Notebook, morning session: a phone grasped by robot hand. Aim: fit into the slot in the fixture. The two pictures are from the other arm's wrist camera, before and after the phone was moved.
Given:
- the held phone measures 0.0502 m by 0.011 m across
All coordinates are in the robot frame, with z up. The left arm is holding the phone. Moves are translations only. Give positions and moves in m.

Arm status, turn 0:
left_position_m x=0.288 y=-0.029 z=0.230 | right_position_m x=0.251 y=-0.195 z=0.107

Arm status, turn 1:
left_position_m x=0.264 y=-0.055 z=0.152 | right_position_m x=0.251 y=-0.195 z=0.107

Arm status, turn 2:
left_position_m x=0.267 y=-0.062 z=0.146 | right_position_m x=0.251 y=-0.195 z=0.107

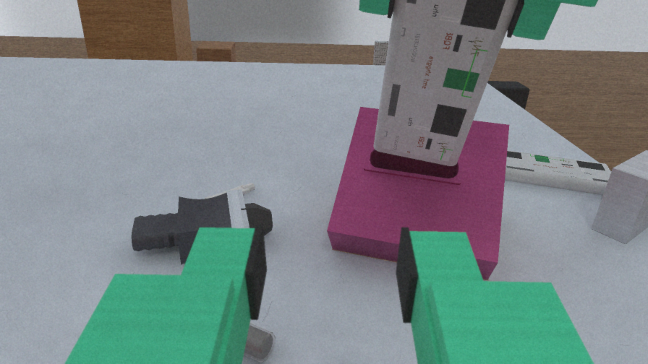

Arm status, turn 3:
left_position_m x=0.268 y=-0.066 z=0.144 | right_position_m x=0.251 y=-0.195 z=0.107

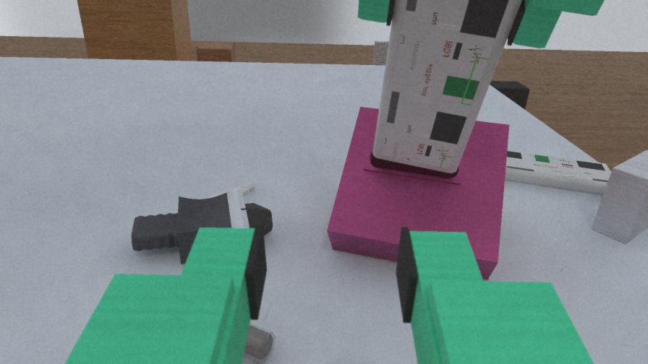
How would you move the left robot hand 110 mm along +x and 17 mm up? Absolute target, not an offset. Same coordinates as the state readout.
x=0.378 y=-0.066 z=0.161
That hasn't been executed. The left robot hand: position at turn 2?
x=0.267 y=-0.062 z=0.146
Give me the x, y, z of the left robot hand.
x=0.268 y=-0.066 z=0.144
